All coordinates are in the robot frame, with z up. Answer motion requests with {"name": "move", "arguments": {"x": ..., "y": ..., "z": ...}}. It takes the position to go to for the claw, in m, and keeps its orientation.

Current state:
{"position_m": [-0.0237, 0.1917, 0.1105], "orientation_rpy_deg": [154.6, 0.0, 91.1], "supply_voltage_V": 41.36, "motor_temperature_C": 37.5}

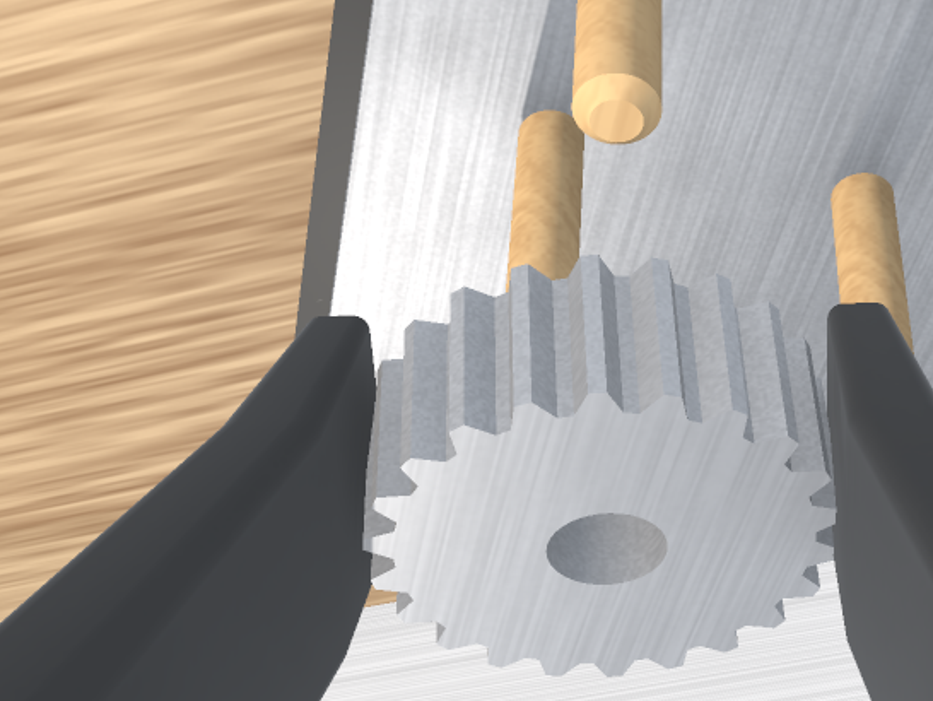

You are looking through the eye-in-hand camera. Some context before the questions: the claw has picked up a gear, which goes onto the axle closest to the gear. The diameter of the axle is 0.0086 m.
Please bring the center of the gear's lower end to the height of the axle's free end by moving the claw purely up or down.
{"name": "move", "arguments": {"x": -0.0237, "y": 0.1917, "z": 0.0705}}
